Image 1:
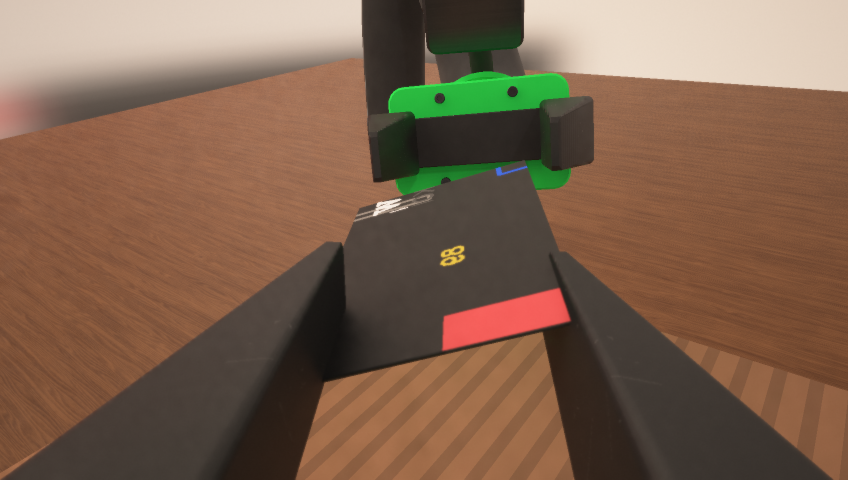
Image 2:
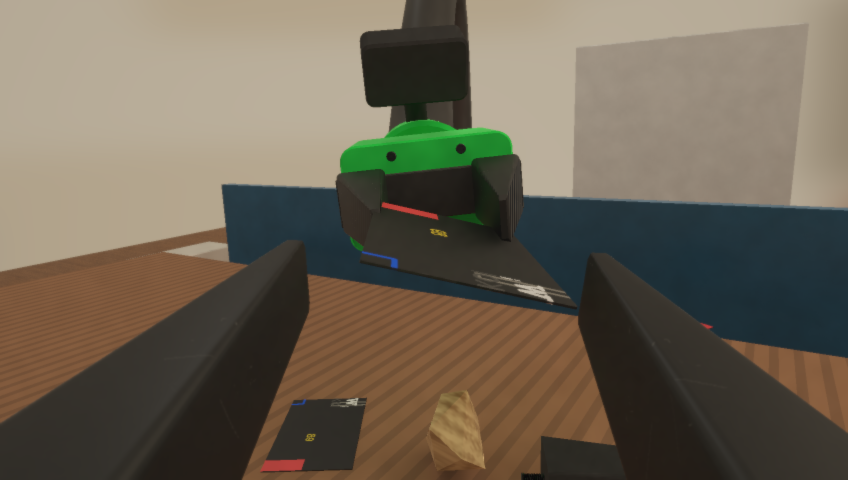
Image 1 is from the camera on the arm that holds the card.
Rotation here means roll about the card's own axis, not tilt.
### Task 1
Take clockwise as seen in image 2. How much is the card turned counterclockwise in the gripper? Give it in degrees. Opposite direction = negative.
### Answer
-19
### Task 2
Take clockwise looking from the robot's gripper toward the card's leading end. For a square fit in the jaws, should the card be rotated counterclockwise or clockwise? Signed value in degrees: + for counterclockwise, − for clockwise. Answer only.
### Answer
-19
